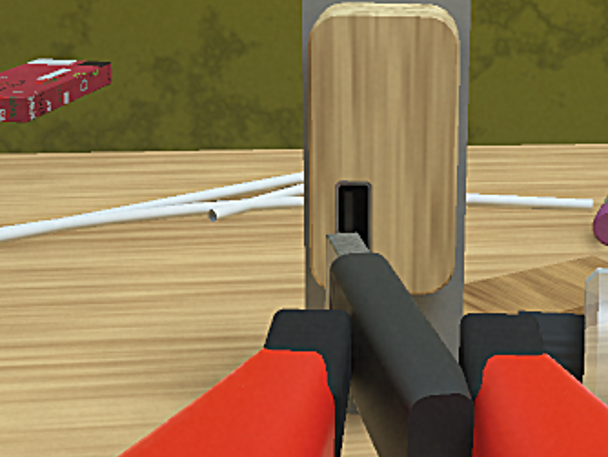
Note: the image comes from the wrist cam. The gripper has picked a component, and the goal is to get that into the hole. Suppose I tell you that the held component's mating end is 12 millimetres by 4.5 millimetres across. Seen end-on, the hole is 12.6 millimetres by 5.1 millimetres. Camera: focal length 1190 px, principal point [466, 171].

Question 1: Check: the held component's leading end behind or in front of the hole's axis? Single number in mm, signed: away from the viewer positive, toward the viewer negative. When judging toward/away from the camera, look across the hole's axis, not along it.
-4.3

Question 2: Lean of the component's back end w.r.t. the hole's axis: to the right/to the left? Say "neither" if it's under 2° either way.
Right

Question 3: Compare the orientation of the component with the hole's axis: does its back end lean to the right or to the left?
Right

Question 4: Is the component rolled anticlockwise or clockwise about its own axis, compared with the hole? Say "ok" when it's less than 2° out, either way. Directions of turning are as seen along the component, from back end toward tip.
ok
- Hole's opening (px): [353, 219]
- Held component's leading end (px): [341, 273]
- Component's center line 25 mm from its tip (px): [379, 342]
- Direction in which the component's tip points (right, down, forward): [-0.28, -0.25, 0.93]
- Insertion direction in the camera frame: [-0.04, -0.25, 0.97]
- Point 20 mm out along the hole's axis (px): [346, 256]
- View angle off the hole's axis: 17°
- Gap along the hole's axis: 40.3 mm
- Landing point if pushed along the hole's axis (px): [356, 195]
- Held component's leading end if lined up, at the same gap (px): [338, 303]
